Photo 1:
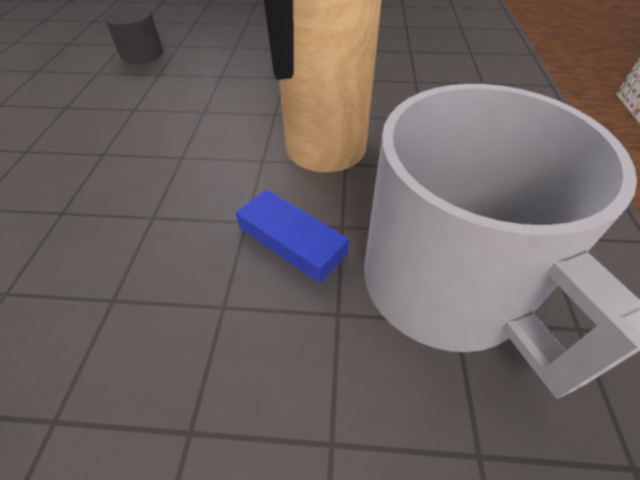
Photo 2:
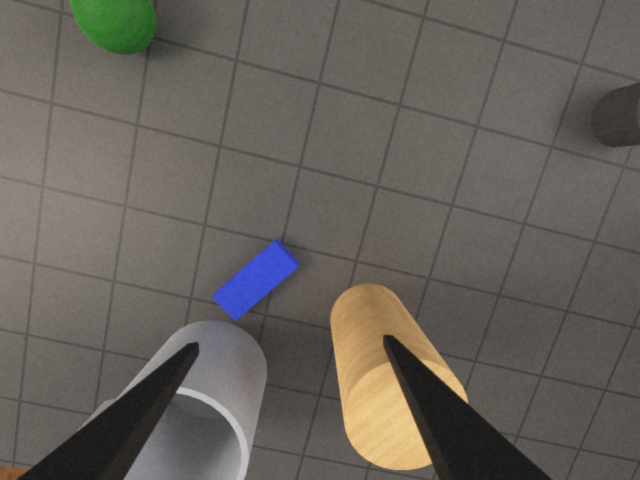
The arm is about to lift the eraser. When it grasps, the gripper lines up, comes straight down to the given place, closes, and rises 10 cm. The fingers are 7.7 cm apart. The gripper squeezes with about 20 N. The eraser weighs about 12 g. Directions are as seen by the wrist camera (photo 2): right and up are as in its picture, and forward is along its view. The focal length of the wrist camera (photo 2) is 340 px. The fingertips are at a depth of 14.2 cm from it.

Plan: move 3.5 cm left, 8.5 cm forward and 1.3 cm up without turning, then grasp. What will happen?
It's held firmly, and lifts cleanly.

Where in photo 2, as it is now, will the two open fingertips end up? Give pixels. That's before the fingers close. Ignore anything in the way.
(191, 287) and (307, 283)

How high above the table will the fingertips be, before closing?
0.8 cm
